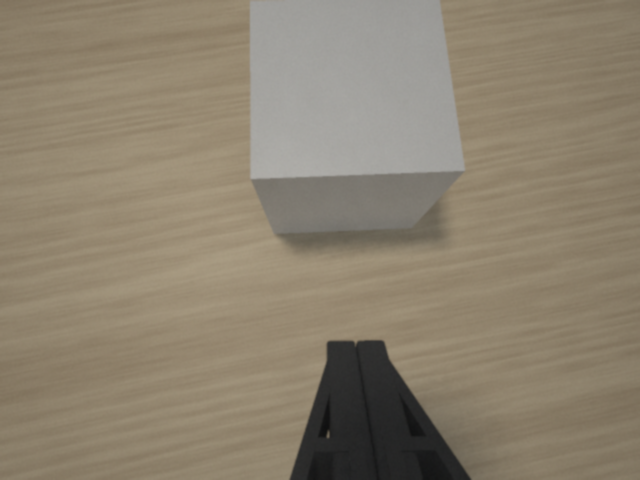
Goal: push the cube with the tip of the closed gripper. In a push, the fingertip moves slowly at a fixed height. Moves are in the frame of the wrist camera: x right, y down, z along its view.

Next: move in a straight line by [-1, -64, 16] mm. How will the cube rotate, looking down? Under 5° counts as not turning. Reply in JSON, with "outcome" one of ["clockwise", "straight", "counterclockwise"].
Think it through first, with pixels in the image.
The push goes from [354, 356] to [346, 119].
In the image, it goes mostly up.
The center of mass is at [343, 133]. Projected to the push's height, it's at [349, 94].
The push's line passes through the center of mass.
Pushing up, through the center of mass, slides it with almost no turn.
Answer: {"outcome": "straight"}

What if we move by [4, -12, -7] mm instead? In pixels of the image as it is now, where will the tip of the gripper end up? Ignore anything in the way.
[373, 315]
